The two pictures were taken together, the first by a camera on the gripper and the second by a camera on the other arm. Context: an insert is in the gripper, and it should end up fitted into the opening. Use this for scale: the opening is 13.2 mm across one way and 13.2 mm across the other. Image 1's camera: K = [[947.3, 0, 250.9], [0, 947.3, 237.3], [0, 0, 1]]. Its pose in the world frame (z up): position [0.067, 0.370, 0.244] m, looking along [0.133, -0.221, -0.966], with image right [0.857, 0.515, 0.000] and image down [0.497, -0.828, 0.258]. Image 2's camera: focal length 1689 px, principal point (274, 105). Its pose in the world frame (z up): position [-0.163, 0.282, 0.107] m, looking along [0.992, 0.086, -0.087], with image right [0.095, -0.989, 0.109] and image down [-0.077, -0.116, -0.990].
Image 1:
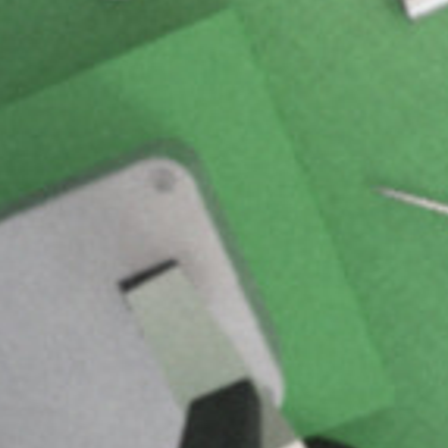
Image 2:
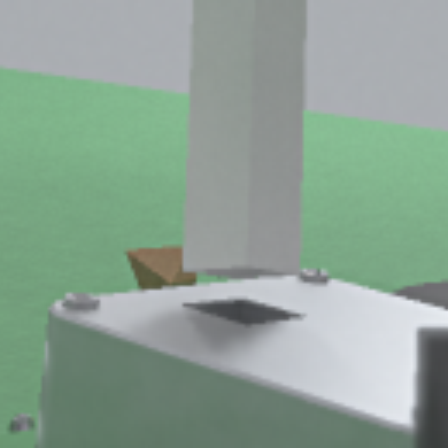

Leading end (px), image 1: (164, 304)
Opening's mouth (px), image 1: (159, 298)
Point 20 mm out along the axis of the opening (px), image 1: (149, 331)
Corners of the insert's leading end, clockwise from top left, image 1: (123, 294), (178, 265), (203, 314), (150, 343)
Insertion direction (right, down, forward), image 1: [0.00, -0.26, 0.97]
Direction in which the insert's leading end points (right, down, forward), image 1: [-0.30, -0.30, 0.91]
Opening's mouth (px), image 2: (244, 310)
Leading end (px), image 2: (241, 273)
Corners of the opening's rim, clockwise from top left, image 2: (181, 304), (241, 297), (306, 316), (246, 324)
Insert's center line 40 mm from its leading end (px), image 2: (249, 14)
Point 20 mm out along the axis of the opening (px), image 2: (258, 178)
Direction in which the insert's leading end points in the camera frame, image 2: [-0.03, 0.98, -0.21]
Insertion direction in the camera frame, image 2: [-0.11, 0.99, 0.09]
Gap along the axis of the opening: 5 mm
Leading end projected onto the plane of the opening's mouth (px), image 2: (237, 308)
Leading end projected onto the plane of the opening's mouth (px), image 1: (166, 296)
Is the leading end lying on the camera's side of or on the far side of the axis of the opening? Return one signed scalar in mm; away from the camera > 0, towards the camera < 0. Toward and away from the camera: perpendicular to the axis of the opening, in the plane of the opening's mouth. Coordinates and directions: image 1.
-1
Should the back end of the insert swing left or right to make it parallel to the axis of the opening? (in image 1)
Left
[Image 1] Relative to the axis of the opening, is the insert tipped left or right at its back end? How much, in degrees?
Right, 17°
